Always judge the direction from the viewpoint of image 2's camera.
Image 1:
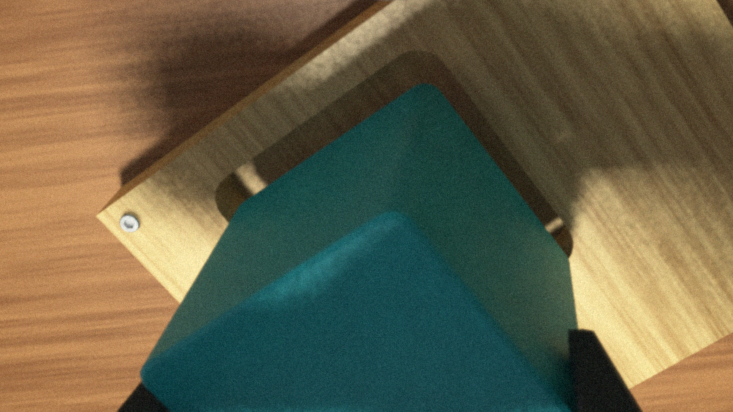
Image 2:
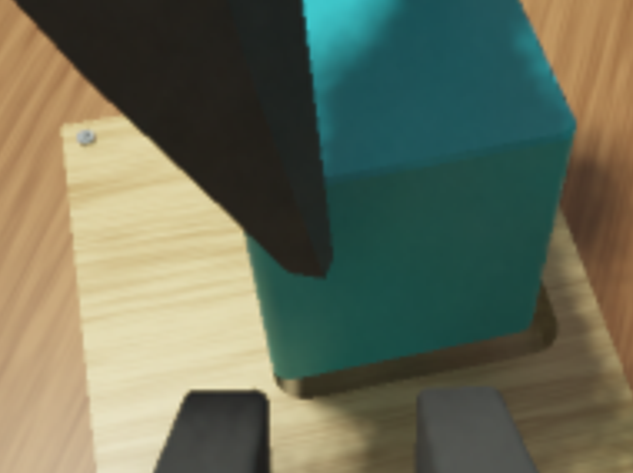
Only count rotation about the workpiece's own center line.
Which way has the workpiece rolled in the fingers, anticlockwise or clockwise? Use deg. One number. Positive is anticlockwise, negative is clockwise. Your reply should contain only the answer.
31.0

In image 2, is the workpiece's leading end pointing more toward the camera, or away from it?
Away

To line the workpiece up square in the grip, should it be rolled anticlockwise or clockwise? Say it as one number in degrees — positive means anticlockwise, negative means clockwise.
-31.0
